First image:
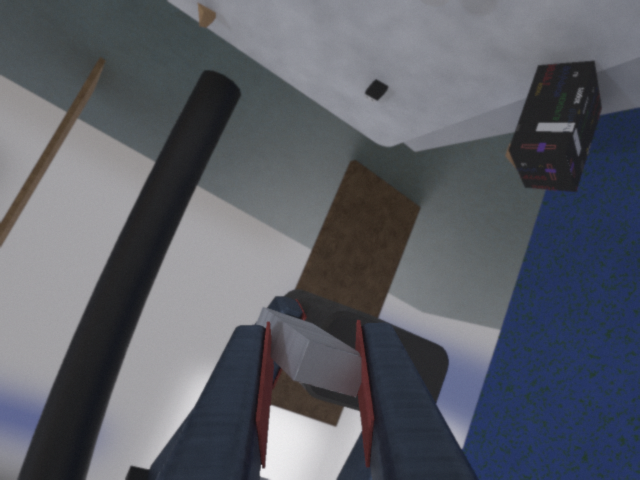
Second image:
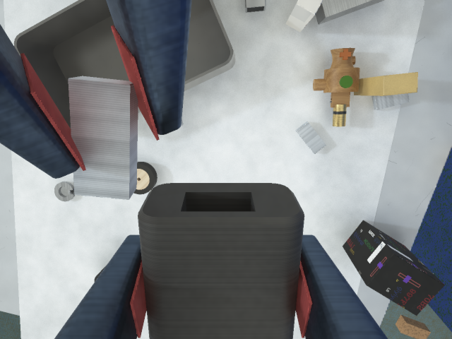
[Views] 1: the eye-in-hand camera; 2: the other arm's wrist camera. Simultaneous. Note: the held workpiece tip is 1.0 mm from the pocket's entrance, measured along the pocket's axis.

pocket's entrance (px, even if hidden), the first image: (377, 377)
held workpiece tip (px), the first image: (282, 329)
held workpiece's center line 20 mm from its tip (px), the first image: (310, 351)
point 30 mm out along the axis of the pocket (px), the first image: (434, 418)
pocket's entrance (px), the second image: (218, 201)
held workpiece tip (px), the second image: (107, 191)
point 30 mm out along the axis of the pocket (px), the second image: (217, 94)
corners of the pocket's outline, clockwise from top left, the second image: (185, 192), (251, 192), (255, 211), (180, 211)
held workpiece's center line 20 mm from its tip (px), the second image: (105, 126)
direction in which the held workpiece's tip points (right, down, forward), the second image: [-0.10, 0.94, 0.33]
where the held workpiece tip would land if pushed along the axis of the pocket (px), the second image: (107, 194)
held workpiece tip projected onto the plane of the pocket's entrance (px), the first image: (281, 329)

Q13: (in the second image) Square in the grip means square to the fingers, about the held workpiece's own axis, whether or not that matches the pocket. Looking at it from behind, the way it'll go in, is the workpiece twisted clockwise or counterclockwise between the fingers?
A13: clockwise

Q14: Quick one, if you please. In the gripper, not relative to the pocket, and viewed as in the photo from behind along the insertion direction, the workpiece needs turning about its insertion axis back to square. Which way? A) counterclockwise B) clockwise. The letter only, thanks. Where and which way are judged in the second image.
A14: A

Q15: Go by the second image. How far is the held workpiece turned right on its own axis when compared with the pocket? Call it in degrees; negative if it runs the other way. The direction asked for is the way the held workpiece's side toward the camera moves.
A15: 0

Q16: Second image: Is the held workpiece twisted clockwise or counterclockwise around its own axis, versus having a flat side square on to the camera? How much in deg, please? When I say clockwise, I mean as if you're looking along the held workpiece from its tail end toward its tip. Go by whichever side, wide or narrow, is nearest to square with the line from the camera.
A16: clockwise, 19°

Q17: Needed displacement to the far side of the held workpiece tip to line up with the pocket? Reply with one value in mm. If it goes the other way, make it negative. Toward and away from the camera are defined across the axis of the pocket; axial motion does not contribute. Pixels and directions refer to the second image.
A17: -11.1

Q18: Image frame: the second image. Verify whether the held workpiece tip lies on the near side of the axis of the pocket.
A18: no

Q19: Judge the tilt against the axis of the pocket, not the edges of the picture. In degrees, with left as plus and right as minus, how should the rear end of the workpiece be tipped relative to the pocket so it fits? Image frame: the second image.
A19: +6°

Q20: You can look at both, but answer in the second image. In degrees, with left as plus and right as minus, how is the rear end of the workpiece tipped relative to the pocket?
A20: -6°

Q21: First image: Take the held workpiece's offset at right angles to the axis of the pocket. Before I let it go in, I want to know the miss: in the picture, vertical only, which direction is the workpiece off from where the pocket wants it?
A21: Up
